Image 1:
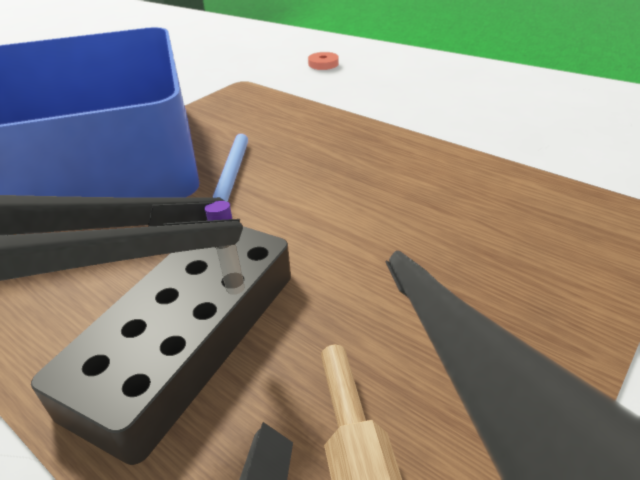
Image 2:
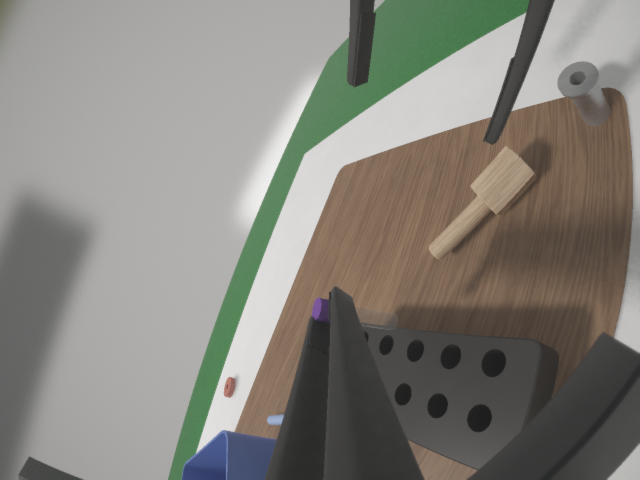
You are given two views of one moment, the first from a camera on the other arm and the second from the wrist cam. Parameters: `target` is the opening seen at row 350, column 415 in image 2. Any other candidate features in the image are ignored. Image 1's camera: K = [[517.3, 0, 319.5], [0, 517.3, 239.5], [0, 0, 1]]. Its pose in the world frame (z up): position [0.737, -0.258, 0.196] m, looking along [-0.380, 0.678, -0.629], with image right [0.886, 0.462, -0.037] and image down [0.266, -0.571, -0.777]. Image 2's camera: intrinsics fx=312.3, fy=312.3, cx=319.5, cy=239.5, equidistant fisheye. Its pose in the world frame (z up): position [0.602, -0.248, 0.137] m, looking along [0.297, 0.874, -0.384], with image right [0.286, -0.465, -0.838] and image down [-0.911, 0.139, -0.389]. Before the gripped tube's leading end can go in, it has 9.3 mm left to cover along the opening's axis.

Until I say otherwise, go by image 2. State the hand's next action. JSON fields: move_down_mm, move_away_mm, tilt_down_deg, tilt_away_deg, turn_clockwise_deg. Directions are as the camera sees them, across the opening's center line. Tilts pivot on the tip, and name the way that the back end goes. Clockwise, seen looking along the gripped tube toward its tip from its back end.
{"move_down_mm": 10.4, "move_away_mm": -11.5, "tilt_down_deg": -8, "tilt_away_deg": -6, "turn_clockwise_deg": 0}
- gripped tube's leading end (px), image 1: (235, 289)
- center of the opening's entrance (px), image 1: (204, 310)
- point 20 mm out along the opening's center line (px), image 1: (196, 279)
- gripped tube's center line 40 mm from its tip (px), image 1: (218, 210)
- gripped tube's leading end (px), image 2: (393, 322)
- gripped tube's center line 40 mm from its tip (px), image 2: (320, 309)
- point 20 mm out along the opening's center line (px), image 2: (385, 342)
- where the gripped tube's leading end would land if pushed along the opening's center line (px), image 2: (406, 326)
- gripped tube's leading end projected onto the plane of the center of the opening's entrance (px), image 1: (238, 304)
